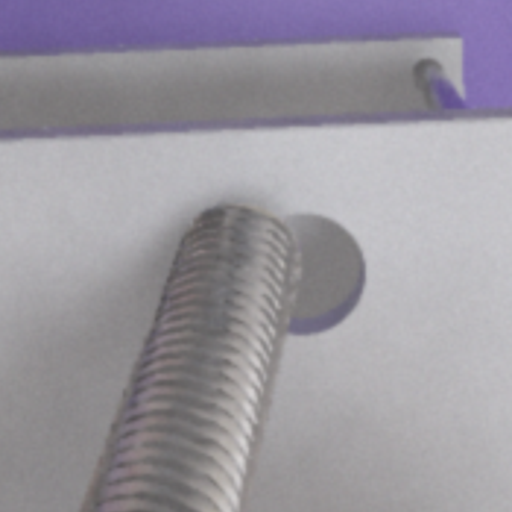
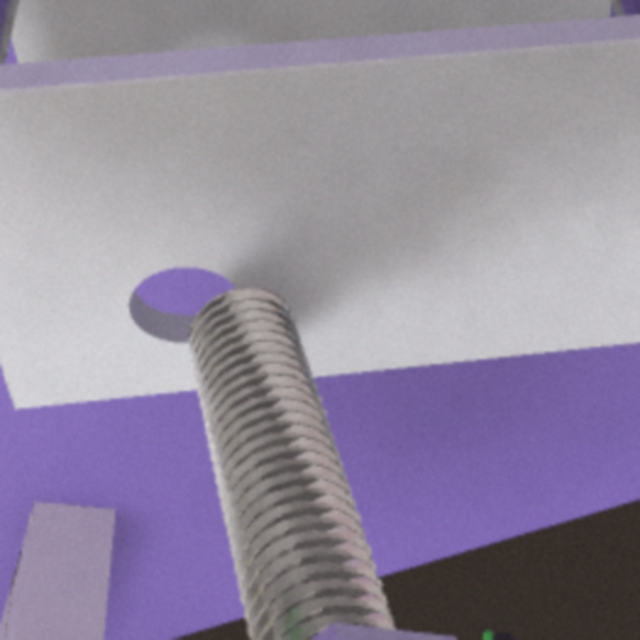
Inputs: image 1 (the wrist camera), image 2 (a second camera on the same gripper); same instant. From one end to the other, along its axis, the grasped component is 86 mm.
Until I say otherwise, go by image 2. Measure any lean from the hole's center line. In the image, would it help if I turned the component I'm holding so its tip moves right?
Yes
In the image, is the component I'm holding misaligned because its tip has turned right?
No
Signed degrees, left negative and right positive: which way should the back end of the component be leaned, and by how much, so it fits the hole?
-8.9°
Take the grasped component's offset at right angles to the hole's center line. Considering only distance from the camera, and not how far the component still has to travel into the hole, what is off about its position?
It is too far from the camera
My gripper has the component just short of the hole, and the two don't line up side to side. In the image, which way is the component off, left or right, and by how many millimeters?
Right, 8.1 mm
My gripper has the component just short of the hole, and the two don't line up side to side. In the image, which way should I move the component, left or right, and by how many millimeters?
Left, 8.1 mm
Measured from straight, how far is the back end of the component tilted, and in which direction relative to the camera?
12.5°, toward the camera
